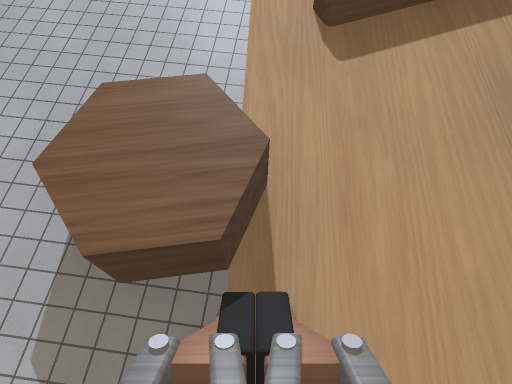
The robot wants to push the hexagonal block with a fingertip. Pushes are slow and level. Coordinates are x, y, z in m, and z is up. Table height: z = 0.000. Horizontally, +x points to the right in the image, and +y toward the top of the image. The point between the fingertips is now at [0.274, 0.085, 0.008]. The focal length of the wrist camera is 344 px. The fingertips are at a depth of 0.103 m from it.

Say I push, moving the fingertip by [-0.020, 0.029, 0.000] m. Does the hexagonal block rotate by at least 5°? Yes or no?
No

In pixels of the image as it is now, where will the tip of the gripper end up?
[196, 225]

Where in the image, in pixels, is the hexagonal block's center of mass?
[164, 175]

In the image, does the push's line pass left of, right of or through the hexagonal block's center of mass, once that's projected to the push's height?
Through it

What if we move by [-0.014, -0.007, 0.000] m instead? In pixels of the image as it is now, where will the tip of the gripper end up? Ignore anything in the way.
[208, 342]

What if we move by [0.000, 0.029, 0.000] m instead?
[255, 226]

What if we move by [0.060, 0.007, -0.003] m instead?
[447, 294]
